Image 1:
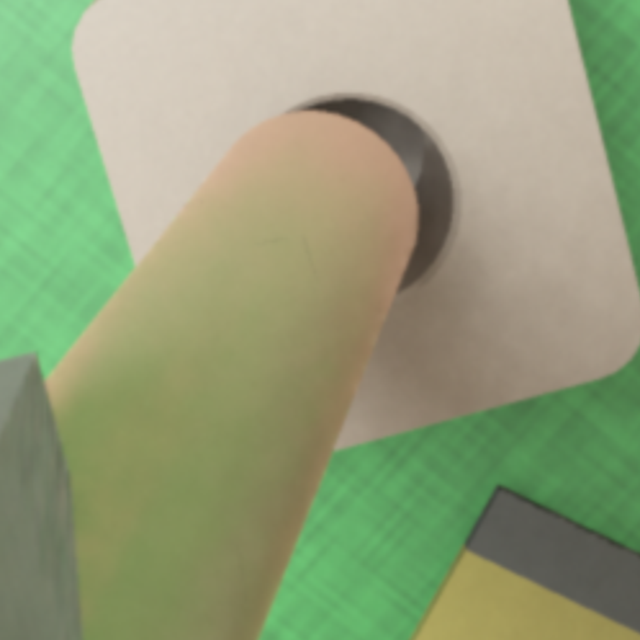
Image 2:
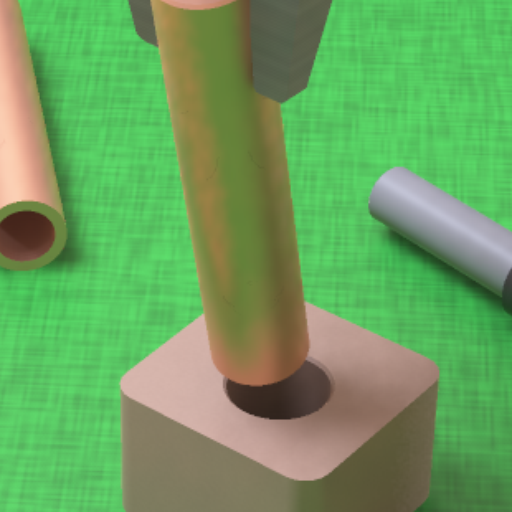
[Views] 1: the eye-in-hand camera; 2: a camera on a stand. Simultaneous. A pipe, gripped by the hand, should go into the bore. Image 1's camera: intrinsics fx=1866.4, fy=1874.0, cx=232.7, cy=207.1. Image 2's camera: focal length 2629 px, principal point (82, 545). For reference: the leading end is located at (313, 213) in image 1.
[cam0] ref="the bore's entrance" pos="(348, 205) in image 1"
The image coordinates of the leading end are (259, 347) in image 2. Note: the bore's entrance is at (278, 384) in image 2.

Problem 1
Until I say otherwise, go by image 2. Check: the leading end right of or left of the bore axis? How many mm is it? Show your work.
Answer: Leading end at (259, 347), bore at (278, 384)
Gap along the axis ≈ 9.3 mm
Pushed straight in, it lands at (258, 387)
Its miss has a component of 19.9 px left
Scale that way ≈ 5.52 px/mm
Offset = 19.9 / 5.52 = 3.6 mm
Answer: 3.6 mm left
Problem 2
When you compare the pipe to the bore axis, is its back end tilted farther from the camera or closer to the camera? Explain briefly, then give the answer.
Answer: If it were straight, the pipe would be seen about 52° from end-on
It's seen about 40° from end-on
Its back end leans 52 - 40 = 12° closer to the camera, so its leading end points farther from the camera
Answer: closer
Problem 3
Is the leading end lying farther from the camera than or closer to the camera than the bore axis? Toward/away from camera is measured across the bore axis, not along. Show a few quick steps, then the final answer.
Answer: Image 2: leading end at (259, 347), bore at (278, 384)
Image 1: leading end at (313, 213), bore at (348, 205)
Let g be the gap along the axis, d the offset away from image 2's camera, and s the offset to the right in image 2
s ≈ -3.6 mm
In image 2 it looks 6.6 mm out along the axis: 0.78 g + 0.62 d = 6.6
In image 1 it looks -3.0 mm across the axis (right is positive): 0.81 d + 0.59 s = -3.0
Solving: g = 9.3 mm, d = -1.1 mm
Answer: closer
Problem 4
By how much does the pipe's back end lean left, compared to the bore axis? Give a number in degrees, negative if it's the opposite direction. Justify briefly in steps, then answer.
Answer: Leading end at (259, 347)
50 mm back along its center line: (231, 150)
If it were straight, that would be at (266, 108)
The difference has a component of 33.5 px left
At about 6.07 px/mm, that's 33.5 / 6.07 = 5.5 mm
Its back end leans asin(5.5 / 50) = 6° that way, so its leading end points right
Answer: +6
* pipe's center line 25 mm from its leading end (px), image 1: (251, 320)
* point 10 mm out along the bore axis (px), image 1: (355, 230)
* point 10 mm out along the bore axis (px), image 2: (280, 340)
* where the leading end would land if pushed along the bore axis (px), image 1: (308, 190)
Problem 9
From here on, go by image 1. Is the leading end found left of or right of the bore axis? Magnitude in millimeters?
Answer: 3.5 mm left
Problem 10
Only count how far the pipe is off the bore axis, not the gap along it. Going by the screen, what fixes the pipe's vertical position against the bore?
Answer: Bring it lower
